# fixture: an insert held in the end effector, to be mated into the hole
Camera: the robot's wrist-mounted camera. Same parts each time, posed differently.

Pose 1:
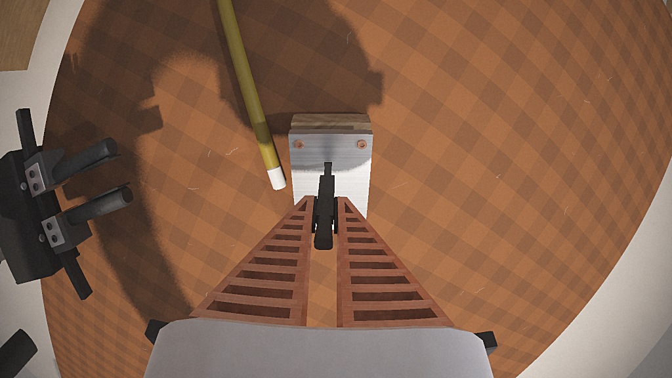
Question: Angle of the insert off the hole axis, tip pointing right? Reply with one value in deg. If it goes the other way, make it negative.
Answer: 0.7
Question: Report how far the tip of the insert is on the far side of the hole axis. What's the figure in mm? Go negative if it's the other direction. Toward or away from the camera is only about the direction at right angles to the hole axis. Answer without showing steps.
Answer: 0
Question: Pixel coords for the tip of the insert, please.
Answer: [328, 164]
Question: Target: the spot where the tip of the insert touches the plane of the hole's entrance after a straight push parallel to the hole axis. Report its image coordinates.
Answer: [328, 164]
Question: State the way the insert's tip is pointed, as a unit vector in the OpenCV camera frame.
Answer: [0.01, -0.57, 0.82]

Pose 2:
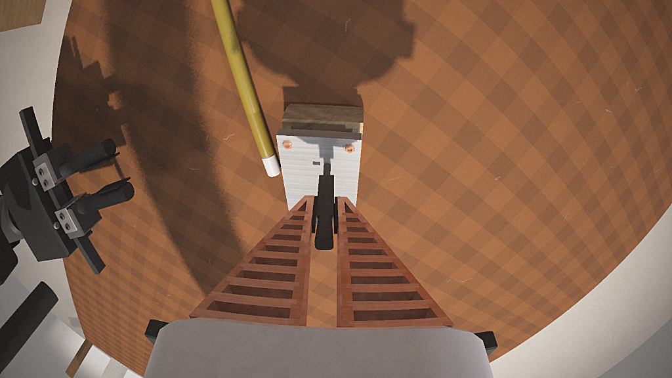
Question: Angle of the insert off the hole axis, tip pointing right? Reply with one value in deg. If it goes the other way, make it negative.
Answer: -3.4
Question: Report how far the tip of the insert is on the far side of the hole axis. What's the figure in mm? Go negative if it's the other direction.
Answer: -1
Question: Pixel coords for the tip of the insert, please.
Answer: [327, 164]
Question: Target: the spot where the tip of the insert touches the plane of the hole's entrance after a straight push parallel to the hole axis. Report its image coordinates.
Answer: [327, 163]
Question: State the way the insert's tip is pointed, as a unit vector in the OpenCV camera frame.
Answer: [0.00, -0.57, 0.82]
